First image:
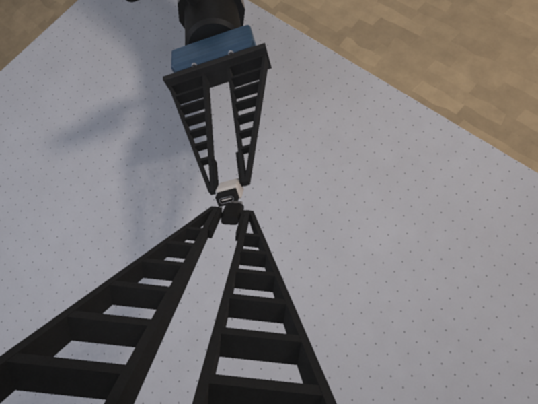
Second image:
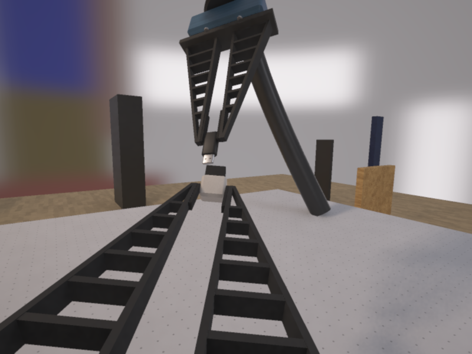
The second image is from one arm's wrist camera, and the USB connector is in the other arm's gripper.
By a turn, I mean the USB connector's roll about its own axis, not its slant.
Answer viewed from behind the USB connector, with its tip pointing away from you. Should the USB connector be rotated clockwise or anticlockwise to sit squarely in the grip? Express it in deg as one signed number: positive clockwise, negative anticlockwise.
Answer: 4
